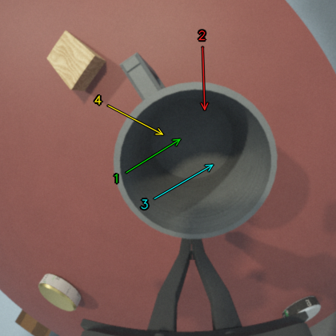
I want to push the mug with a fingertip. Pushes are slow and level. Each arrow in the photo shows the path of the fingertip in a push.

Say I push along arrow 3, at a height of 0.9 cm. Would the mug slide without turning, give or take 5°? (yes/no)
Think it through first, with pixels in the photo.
The push goes from [154, 198] to [212, 165].
In the photo, it goes mostly right.
The center of mass is at [189, 141]. Projected to the push's height, it's at [188, 135].
The push's line passes below the center of mass.
Pushing right, below the center of mass, turns it counterclockwise.
Answer: no
